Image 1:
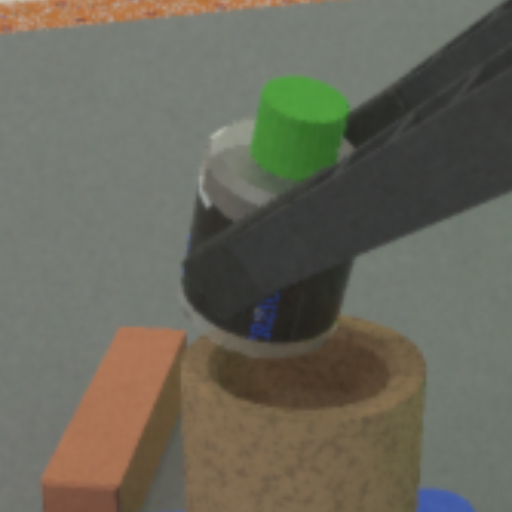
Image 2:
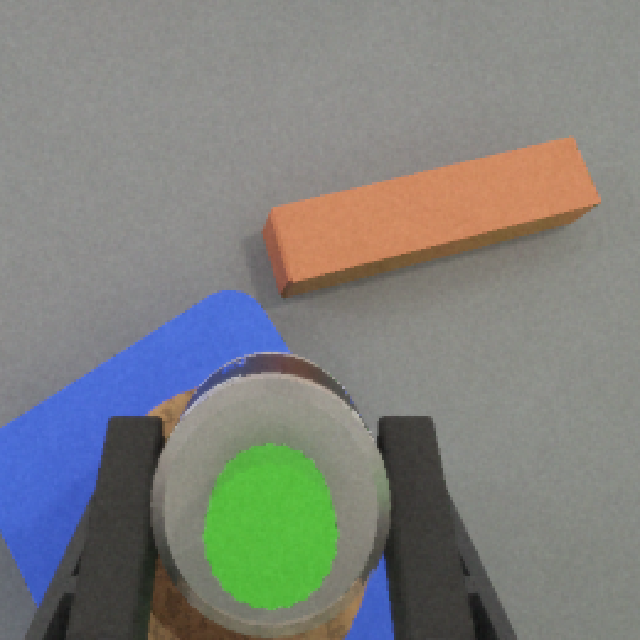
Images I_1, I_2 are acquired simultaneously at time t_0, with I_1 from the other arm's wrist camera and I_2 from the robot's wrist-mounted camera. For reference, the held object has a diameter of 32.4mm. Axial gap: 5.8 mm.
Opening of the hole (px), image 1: (303, 363)
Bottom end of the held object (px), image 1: (256, 313)
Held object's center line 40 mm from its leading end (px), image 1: (296, 140)
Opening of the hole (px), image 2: (230, 534)
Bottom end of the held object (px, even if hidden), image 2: (270, 449)
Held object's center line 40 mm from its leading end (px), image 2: (270, 515)
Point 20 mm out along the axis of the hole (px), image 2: (240, 536)
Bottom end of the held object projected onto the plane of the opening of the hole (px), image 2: (267, 451)
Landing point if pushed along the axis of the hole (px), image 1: (256, 339)

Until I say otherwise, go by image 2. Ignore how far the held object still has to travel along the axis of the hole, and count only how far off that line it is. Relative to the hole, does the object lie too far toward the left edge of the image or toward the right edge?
It lies too far toward the right edge.

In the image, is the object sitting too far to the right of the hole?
Yes

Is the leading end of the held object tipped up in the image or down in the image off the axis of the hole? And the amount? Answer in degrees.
Up, 15°

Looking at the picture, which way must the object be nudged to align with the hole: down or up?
Down

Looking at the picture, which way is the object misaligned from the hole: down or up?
Up

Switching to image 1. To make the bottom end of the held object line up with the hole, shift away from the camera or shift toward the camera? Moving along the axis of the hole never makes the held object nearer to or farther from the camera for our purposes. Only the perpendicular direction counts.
Toward

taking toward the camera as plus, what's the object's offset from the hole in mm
-11 mm

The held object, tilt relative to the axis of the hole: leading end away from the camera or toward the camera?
Away

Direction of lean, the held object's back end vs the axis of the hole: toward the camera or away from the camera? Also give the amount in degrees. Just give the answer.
Toward, 12°
